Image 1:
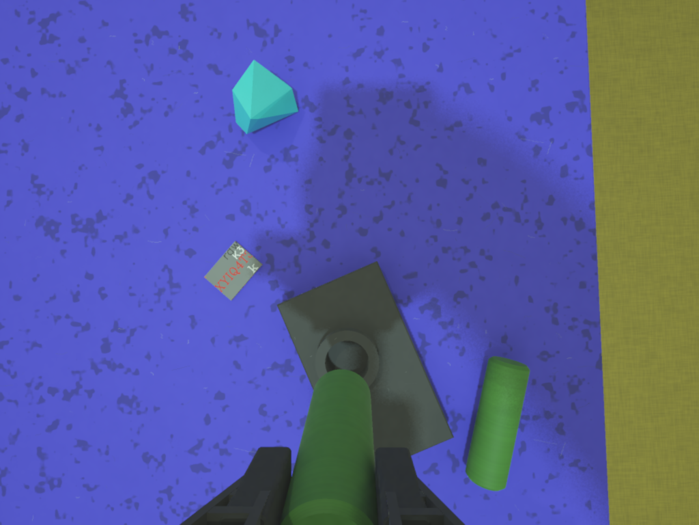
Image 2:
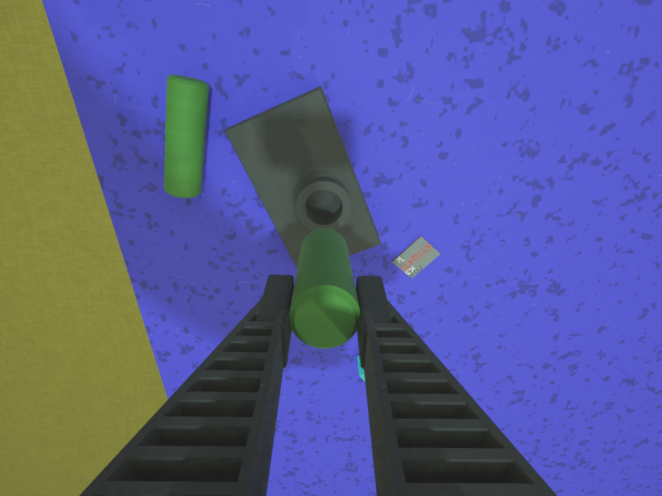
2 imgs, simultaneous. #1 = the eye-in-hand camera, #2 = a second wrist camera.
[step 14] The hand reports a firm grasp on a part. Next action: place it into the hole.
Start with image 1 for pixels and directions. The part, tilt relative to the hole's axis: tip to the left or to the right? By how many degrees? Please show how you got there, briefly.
Tip at [341, 394]
50 mm back along its center line: [334, 474]
If it were straight, that would be at [335, 450]
The difference has a component of 1.1 px to the left
At about 3.32 px/mm, that's 1.1 / 3.32 = 0.3 mm
Its back end leans asin(0.3 / 50) = 0° that way
Answer: 0°
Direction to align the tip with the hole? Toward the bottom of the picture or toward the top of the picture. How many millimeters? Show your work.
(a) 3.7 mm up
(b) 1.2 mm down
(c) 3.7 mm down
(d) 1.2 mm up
Tip at [341, 394], hole at [347, 362]
Gap along the axis ≈ 59.7 mm
Pushed straight in, it lands at [345, 360]
Its miss has a component of 2.1 px toward the top of the picture
Scale that way ≈ 1.71 px/mm
Offset = 2.1 / 1.71 = 1.2 mm
Answer: b
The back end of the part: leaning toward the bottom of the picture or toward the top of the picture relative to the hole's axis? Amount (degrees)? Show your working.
Tip at [341, 394]
50 mm back along its center line: [334, 474]
If it were straight, that would be at [335, 450]
The difference has a component of 25.4 px toward the bottom of the picture
At about 3.35 px/mm, that's 25.4 / 3.35 = 7.6 mm
Its back end leans asin(7.6 / 50) = 9° that way, so its tip points toward the top of the picture
Answer: 9° down
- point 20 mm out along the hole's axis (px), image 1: [346, 372]
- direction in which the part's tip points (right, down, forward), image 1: [0.03, -0.14, 0.99]
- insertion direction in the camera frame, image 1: [0.02, 0.01, 1.00]
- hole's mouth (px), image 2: [323, 207]
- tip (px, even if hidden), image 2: [324, 249]
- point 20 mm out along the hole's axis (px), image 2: [323, 218]
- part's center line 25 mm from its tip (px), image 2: [324, 265]
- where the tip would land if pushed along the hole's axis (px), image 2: [324, 209]
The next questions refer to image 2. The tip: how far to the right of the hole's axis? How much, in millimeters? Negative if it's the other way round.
0.7
